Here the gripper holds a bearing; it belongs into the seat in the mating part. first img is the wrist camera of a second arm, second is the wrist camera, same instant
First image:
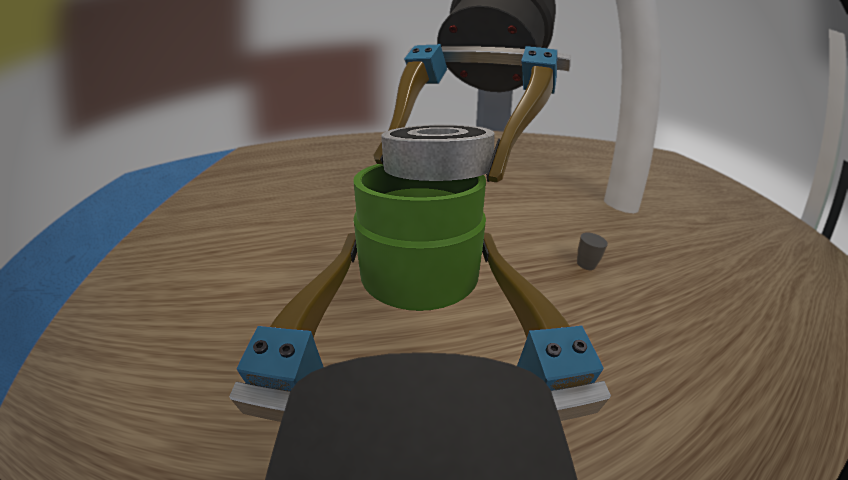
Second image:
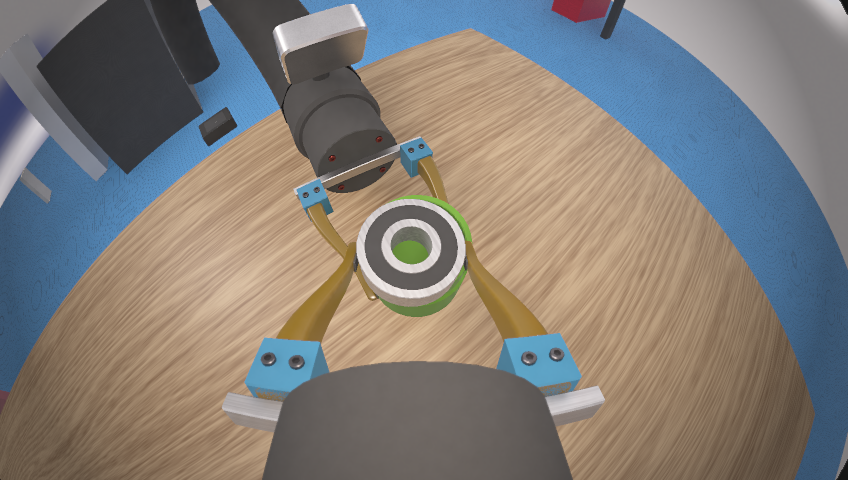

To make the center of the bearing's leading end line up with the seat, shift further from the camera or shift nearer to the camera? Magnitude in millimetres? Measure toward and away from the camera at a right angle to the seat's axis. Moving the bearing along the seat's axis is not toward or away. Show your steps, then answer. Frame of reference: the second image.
The second image: leading end at [409, 257], seat at [417, 240]
The first image: leading end at [438, 164], seat at [419, 175]
Let g be the gap along the axis, d the offset away from the second image's camera, and s the offset to the right in the second image
s ≈ -3.5 mm
In the second image it looks -7.9 mm out along the axis: 0.43 g + 0.9 d + 0.03 s = -7.9
In the first image it looks 4.7 mm out along the axis: 0.95 g - 0.27 d + 0.15 s = 4.7
Solving: g = 2.7 mm, d = -9.9 mm
Answer: further, 9.9 mm
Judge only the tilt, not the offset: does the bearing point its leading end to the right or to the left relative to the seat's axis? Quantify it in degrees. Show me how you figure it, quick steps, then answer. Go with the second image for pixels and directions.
Leading end at [409, 257]
10 mm back along its center line: [411, 248]
If it were straight, that would be at [409, 248]
The difference has a component of 1.1 px to the right
At about 2.34 px/mm, that's 1.1 / 2.34 = 0.5 mm
Its back end leans asin(0.5 / 10) = 3° that way, so its leading end points to the left
Answer: left, 3°
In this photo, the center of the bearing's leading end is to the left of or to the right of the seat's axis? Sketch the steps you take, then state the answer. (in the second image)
Leading end at [409, 257], seat at [417, 240]
Gap along the axis ≈ 2.7 mm
Pushed straight in, it lands at [409, 259]
Its miss has a component of 7.4 px to the left
Scale that way ≈ 2.11 px/mm
Offset = 7.4 / 2.11 = 3.5 mm
Answer: left
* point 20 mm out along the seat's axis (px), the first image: [419, 126]
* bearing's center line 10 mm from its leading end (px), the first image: [438, 141]
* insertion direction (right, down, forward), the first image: [0.00, 0.87, 0.49]
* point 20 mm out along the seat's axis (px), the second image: [418, 220]
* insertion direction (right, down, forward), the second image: [-0.02, 0.44, 0.90]
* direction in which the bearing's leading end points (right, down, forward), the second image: [-0.07, 0.44, 0.90]
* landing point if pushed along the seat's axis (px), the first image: [438, 170]
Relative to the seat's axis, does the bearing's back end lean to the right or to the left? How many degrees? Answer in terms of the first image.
left, 3°
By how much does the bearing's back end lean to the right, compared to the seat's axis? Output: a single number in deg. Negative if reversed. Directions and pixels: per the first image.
-3
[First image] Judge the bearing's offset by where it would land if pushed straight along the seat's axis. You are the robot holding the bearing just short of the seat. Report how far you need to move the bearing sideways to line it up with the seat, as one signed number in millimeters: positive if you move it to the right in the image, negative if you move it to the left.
-7.7 mm
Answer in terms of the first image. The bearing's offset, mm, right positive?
7.7 mm
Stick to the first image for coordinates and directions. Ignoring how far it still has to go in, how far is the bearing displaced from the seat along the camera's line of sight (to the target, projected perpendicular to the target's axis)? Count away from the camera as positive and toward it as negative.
+7.2 mm
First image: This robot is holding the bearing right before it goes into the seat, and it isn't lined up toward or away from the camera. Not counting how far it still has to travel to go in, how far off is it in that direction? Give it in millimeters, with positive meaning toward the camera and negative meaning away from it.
-7.2 mm
